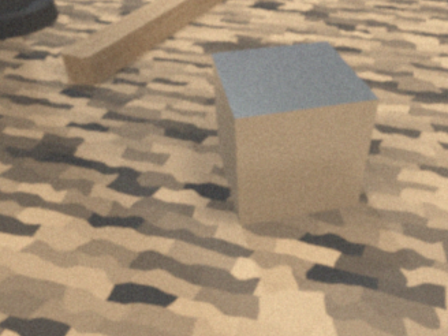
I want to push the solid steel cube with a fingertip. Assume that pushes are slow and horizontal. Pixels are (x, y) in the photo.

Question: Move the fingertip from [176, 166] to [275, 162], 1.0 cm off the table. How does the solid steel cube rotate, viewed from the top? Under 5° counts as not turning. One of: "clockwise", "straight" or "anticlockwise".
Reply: straight
